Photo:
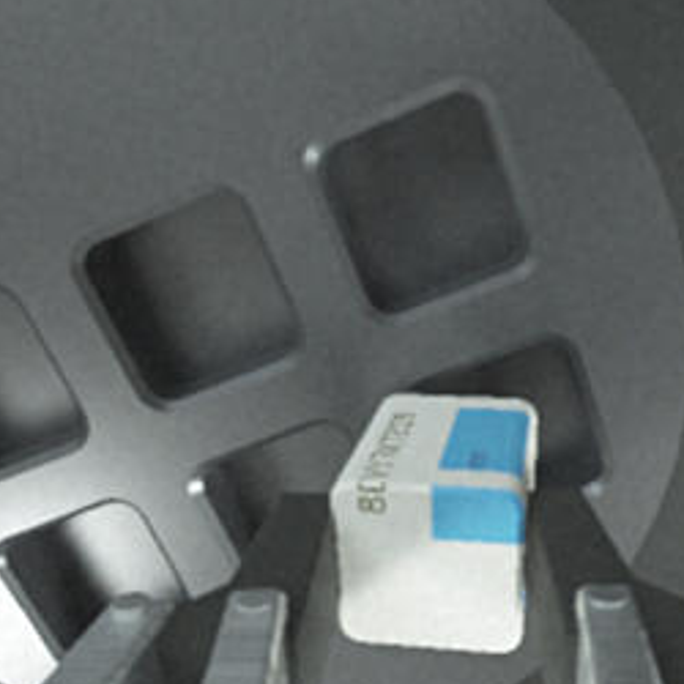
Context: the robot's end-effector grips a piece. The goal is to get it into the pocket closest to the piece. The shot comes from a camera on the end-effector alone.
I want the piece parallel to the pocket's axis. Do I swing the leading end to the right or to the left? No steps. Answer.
left
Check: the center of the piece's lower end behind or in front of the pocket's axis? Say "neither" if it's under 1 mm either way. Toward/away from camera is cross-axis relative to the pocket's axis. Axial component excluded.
behind
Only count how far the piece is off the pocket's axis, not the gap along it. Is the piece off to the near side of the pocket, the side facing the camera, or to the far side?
far
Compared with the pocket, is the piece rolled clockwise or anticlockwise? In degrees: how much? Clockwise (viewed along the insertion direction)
20 degrees clockwise
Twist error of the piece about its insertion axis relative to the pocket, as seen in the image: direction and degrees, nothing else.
clockwise 20°
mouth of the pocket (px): [511, 439]
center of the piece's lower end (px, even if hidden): [458, 466]
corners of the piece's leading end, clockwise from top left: [386, 397], [531, 403], [526, 532], [391, 524]
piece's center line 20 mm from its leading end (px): [444, 512]
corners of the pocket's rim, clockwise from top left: [405, 394], [563, 335], [612, 481], [463, 533]
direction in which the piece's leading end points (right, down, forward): [0.15, -0.44, 0.89]
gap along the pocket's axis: 5.0 mm
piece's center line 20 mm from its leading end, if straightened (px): [461, 506]
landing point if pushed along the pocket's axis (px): [457, 458]
